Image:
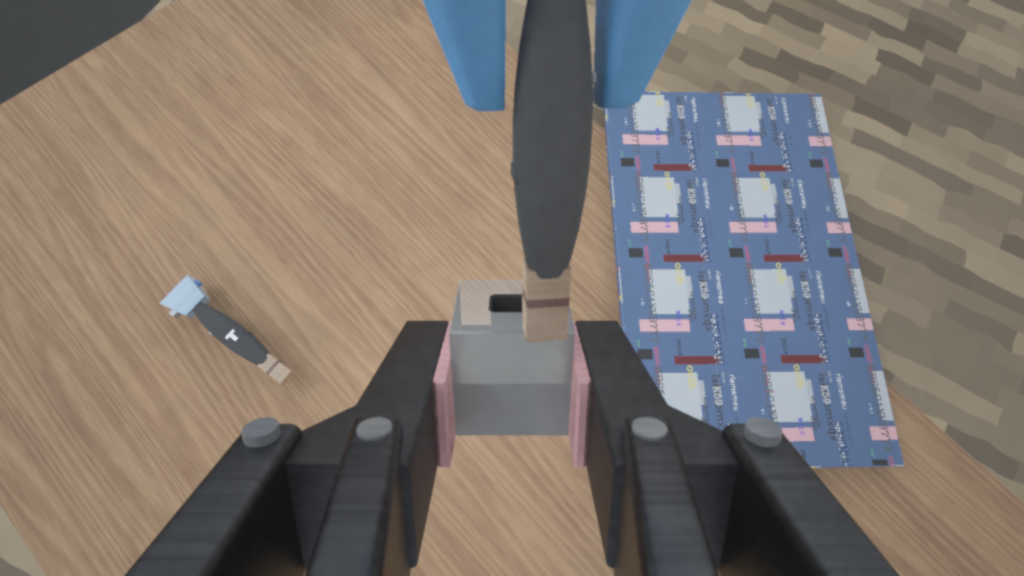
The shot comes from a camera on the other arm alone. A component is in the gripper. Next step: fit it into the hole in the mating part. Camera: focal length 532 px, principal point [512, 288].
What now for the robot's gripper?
Twist the component 6.8° clockwise, as seen from its tail end. Shift the component 6 mm to the left and 11 mm further from the camera. Then guide it straight in.

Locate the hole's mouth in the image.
[511, 303]

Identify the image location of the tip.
[544, 333]

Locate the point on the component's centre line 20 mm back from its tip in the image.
[548, 222]

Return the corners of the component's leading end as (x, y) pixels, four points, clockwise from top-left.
[521, 326], [561, 323], [567, 340], [526, 343]

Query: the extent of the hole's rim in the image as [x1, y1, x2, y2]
[490, 295, 533, 311]

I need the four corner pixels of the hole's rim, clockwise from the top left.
[491, 295], [532, 295], [533, 311], [490, 311]

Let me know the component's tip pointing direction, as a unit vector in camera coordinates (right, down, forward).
[0.00, 0.88, 0.48]

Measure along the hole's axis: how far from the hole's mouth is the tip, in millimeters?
1 mm

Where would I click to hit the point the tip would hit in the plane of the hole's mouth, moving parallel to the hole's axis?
[544, 336]
